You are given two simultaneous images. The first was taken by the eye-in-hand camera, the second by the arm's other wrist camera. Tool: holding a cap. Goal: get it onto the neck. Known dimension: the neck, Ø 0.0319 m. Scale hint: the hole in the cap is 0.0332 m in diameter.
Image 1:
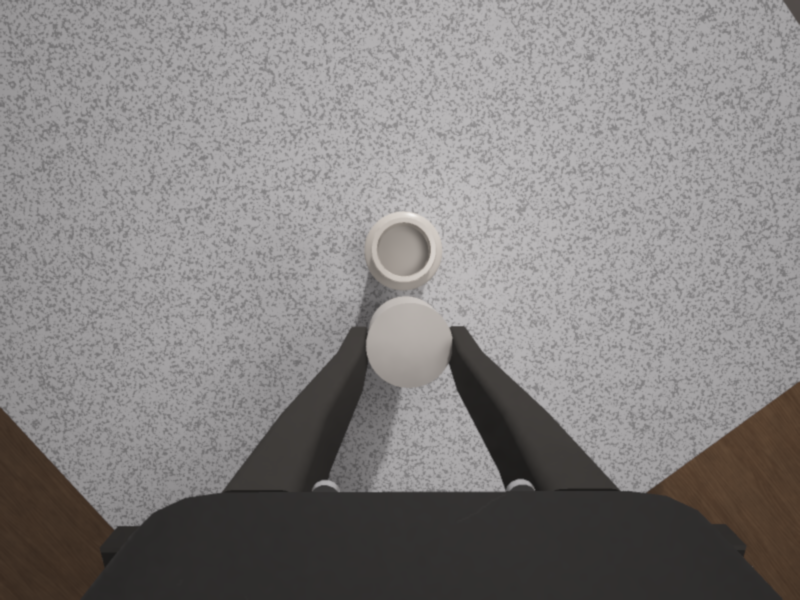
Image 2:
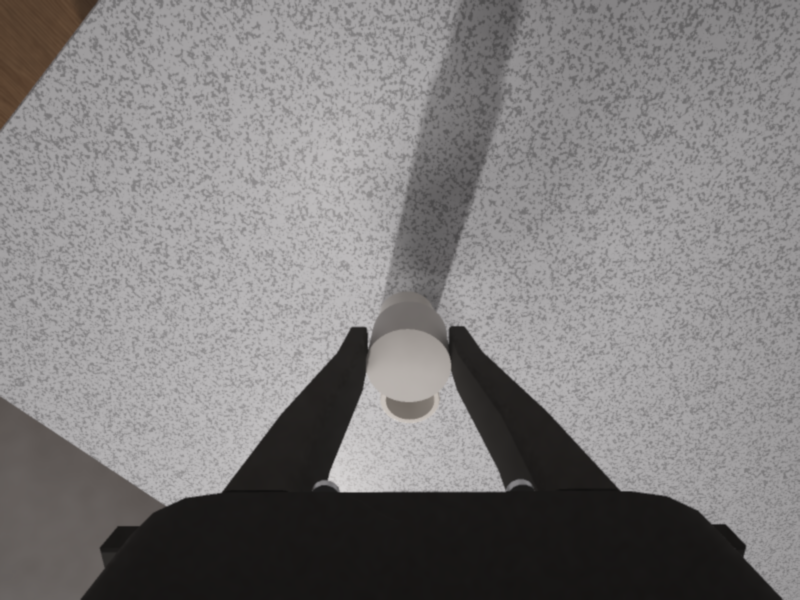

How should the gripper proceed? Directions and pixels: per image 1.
Tilt the cap's tail end 3 degrees to the left, pivoting on its leading end. Shift the cap 0.9 mm to the left and 40.4 mm toward the top of the picture. Then guide it straight on.
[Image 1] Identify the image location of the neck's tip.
[403, 249]
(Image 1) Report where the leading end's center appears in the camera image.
[405, 333]
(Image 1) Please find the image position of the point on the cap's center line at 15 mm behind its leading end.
[407, 339]
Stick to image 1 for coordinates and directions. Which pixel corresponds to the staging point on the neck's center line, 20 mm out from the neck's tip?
[404, 247]
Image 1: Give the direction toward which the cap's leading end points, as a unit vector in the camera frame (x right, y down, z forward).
[-0.04, -0.12, 0.99]
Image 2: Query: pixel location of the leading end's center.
[409, 335]
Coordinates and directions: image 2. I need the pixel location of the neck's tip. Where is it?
[410, 400]
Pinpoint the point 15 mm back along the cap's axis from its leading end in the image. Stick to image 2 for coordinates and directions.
[408, 350]
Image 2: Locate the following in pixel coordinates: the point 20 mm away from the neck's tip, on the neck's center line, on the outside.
[411, 426]
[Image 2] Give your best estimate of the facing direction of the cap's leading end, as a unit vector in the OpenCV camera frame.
[0.04, -0.41, 0.91]
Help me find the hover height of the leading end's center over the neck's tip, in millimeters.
1.0 mm
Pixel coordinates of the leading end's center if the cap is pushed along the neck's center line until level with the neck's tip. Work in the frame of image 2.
[409, 334]
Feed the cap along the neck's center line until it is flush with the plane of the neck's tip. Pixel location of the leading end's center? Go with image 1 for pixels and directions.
[405, 333]
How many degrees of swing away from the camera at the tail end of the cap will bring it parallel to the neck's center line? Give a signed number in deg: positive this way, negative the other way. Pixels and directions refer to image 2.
1
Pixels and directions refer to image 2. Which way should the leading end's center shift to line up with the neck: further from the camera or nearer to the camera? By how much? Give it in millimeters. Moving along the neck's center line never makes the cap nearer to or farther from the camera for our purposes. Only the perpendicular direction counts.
Further, 40.4 mm
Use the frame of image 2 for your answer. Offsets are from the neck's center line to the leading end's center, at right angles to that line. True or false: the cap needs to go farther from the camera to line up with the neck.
True
